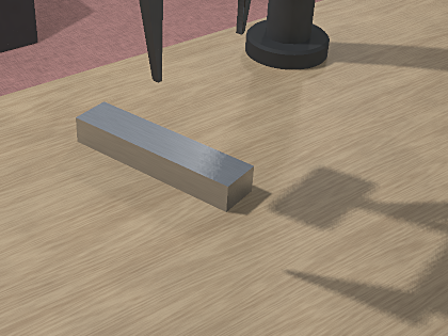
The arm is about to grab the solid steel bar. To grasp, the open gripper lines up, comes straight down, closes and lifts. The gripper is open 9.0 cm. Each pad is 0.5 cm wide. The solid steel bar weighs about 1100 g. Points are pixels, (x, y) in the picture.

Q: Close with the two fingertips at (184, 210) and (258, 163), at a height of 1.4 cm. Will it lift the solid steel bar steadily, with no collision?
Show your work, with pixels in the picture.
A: Way in: clear.
The fingers overlap it by 1.1 cm from their tips.
Width at the pads: 3.6 cm
Once gripped, the pads press on it head-on.
Weight: about 1100 g
Center of mass: (161, 153), 6.9 cm horizontally from the middle of where it's gripped
That's more twist than the pads can resist.
Answer: No
